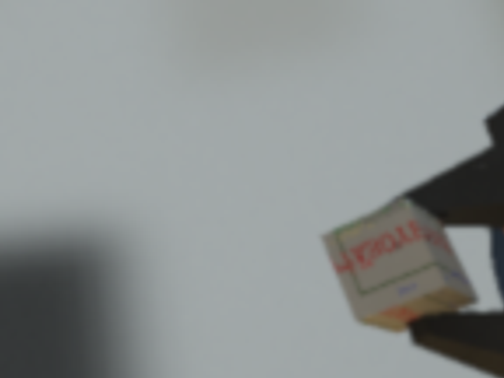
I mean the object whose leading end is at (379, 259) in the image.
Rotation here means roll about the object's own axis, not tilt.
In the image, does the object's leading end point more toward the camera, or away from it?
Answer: toward

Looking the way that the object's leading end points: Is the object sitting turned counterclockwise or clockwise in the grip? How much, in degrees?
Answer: clockwise, 9°

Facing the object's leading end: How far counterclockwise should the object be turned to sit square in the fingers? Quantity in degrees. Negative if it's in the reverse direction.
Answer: -9

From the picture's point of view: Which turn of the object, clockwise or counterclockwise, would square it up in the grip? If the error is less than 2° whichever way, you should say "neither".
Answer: clockwise
